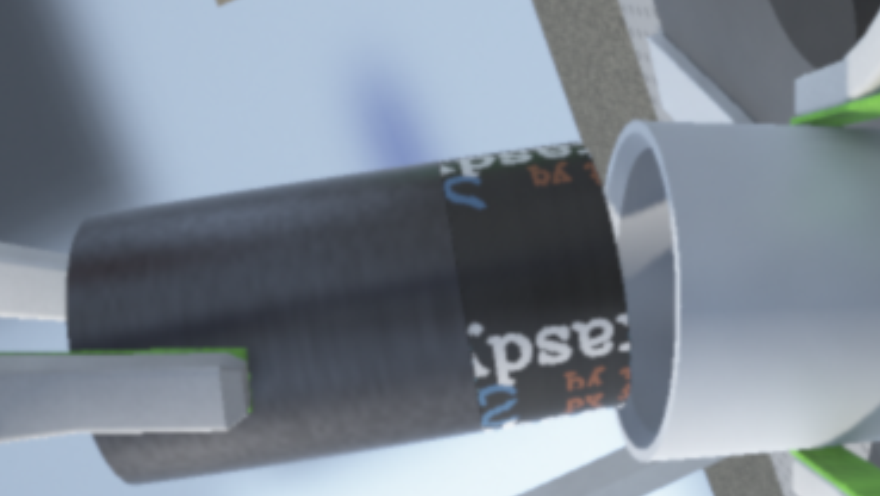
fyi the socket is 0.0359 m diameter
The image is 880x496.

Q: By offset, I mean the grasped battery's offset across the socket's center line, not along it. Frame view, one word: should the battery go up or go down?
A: down

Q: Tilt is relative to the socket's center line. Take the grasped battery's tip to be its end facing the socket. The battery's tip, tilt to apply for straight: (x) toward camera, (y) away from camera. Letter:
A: y

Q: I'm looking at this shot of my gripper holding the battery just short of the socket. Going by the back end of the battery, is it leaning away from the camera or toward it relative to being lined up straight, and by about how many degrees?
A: Away from the camera, 2°

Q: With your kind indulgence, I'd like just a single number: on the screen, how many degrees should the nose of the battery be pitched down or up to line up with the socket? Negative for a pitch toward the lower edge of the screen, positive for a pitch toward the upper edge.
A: -8°

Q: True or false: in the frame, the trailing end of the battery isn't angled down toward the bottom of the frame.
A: False

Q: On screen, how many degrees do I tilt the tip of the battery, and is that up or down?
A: 8°, down
